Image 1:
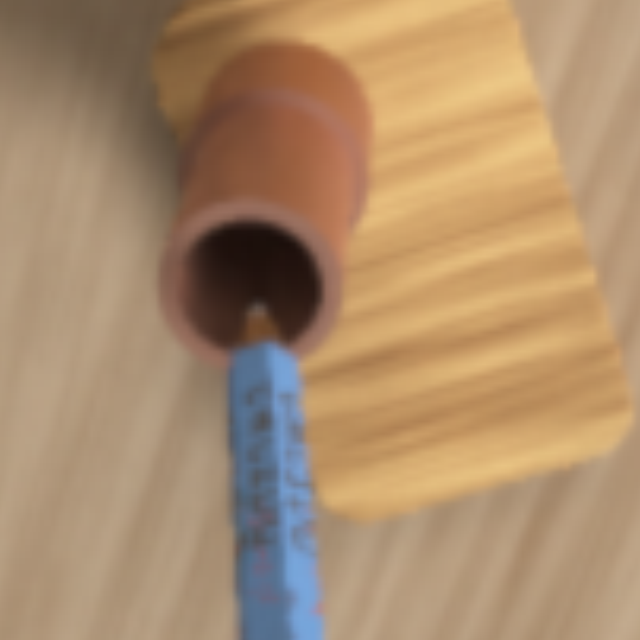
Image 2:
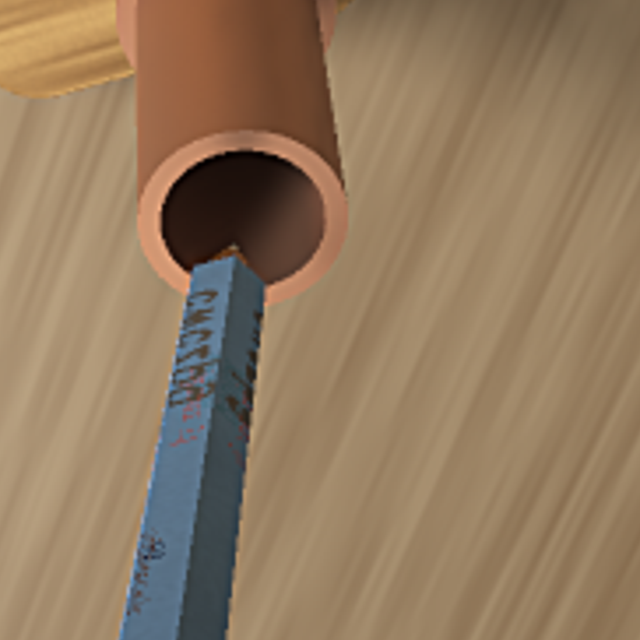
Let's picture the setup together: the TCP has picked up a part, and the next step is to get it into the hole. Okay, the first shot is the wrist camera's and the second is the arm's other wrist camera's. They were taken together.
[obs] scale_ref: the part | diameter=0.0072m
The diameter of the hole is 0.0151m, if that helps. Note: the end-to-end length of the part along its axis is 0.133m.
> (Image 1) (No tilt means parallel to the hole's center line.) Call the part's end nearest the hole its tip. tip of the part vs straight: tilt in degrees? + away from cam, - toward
-13°

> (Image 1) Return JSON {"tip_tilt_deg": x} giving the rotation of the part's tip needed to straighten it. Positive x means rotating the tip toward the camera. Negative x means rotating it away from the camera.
{"tip_tilt_deg": -13}
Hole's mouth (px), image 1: (249, 288)
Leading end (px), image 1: (257, 306)
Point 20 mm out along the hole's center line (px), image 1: (233, 364)
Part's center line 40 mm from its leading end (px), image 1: (276, 582)
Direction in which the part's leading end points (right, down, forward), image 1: [-0.12, -0.60, 0.79]
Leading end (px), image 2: (232, 249)
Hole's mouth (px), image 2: (242, 220)
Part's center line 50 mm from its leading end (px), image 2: (191, 515)
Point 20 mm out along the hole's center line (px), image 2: (254, 361)
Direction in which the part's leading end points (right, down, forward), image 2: [0.09, -0.14, 0.99]
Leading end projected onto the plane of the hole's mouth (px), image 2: (230, 219)
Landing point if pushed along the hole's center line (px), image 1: (260, 290)
